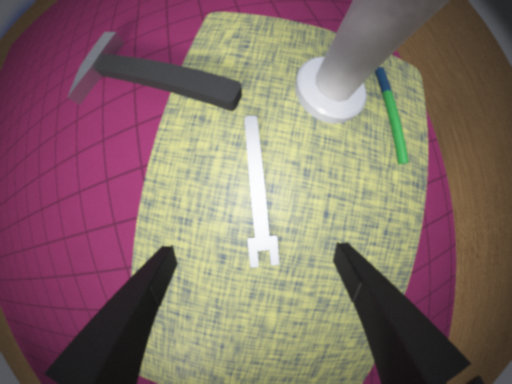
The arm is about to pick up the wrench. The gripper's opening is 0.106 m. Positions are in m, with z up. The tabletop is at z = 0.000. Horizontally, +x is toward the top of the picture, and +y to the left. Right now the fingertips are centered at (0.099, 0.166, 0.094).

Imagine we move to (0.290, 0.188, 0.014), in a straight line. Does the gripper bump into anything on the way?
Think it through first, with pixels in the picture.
Path of the gripper's tip: (255, 256) to (235, 70)
Height above the table: 0.094 m to 0.014 m
After 0.178 m, a finger hits the hammer at (190, 90).
Answer: Yes
